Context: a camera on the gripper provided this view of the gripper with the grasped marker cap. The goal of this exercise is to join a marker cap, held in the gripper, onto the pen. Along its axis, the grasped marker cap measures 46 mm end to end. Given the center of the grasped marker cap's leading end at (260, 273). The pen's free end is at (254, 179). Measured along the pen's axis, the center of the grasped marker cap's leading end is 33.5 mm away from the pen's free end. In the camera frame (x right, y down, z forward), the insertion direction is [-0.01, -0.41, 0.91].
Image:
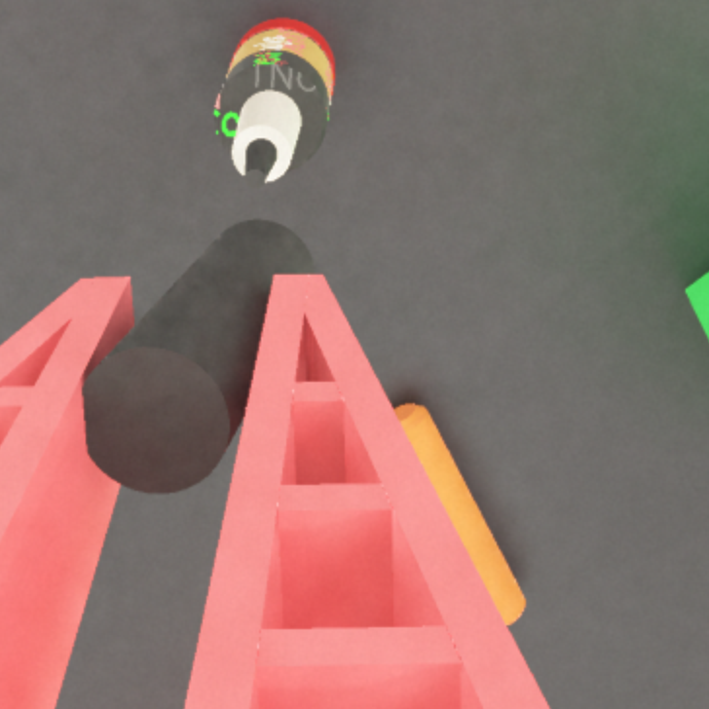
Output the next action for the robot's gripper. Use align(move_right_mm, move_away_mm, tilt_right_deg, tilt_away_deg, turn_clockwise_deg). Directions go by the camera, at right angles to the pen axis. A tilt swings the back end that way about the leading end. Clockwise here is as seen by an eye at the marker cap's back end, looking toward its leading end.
align(-3.1, 1.6, 7, 6, 0)

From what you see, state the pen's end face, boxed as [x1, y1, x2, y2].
[244, 169, 265, 188]

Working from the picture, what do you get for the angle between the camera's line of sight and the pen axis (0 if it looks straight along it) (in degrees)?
19 deg

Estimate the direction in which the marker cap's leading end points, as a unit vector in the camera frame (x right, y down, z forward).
[0.08, -0.28, 0.96]

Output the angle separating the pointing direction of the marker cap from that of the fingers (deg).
9 deg

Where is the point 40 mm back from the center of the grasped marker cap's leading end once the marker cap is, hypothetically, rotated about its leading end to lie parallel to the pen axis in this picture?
(220, 461)

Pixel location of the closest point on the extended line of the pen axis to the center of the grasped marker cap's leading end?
(228, 279)
